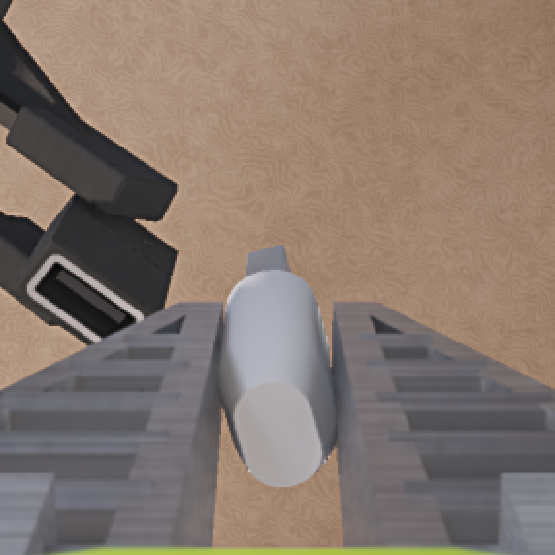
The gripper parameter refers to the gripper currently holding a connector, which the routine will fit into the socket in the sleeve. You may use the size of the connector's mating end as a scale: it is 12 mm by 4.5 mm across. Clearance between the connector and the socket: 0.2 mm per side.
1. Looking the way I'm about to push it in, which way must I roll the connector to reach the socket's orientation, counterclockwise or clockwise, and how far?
Counterclockwise, 37°.

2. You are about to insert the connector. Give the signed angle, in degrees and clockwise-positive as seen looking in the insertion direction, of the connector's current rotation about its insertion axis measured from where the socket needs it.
+37°

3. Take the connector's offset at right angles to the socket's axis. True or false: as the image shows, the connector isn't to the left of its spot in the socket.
True

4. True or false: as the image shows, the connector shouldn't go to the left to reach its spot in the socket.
False

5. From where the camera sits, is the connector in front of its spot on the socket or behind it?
in front

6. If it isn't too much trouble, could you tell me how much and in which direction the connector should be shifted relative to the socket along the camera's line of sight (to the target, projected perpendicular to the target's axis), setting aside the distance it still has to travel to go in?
7.1 mm away from the camera

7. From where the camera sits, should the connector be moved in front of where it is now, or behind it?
behind

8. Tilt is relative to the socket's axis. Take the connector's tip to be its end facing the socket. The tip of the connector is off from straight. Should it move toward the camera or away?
toward

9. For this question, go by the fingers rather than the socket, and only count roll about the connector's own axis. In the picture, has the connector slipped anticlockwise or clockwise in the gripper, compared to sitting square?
anticlockwise

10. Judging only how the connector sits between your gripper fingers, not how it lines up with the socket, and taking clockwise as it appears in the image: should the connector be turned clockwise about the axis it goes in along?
Yes
